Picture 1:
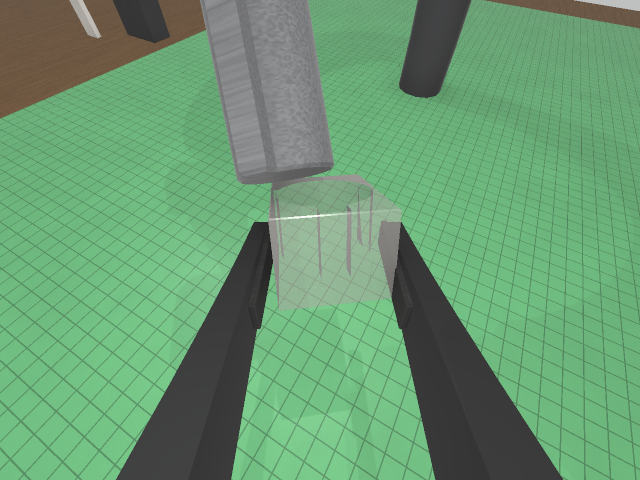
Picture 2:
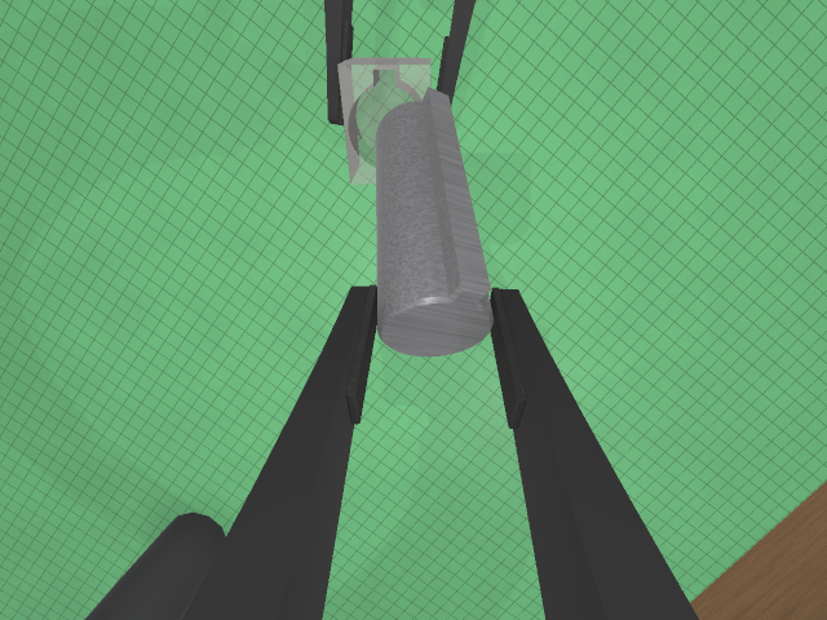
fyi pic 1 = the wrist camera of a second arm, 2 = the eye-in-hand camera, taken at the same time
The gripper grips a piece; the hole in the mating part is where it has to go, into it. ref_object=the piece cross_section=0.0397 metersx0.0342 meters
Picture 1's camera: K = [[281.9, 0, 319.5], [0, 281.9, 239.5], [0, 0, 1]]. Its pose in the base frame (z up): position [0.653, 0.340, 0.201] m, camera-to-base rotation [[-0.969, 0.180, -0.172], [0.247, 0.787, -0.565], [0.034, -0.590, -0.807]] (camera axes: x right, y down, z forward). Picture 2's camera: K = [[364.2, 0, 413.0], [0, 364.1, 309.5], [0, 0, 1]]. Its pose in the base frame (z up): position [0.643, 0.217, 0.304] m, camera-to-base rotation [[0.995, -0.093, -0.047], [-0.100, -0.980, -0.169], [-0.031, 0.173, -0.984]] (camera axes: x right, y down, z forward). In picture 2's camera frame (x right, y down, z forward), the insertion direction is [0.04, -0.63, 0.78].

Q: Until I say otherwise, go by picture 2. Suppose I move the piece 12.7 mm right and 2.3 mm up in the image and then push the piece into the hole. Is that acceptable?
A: Not yet. That move goes the wrong way. Tilt the piece's back end 6° left and 18° up in the image, pivoting on its leading end. Turn it 24° counterclockwise, as seen from its back end. Shift the piece 12.7 mm left and 2.3 mm up in the image. Then push it straight in.
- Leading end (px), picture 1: (287,176)
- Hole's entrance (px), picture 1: (324,191)
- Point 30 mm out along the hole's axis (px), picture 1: (321,97)
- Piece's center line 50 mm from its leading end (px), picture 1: (259,23)
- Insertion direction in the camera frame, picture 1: [0.03, 0.91, 0.42]
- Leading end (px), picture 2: (414,139)
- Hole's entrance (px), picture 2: (386,130)
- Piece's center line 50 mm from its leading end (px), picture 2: (423,219)
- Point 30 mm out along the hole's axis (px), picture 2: (379,150)
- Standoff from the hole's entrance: 5.7 mm
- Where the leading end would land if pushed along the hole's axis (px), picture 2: (415,136)
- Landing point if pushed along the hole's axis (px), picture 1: (288,192)
